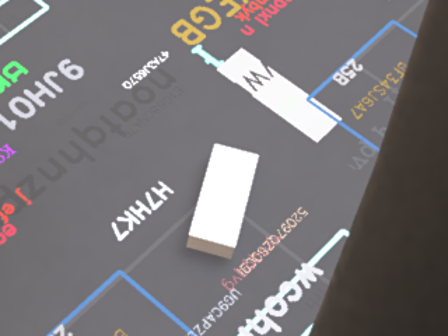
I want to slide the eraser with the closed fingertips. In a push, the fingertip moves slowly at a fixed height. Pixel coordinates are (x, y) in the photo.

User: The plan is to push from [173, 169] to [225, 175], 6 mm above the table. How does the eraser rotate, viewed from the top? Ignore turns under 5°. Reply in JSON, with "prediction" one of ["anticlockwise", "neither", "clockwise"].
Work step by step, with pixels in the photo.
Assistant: In the photo, it goes mostly right.
The center of mass is at [222, 200].
The push's line passes above the center of mass.
Pushing right, above the center of mass, turns it clockwise.
Answer: {"prediction": "clockwise"}
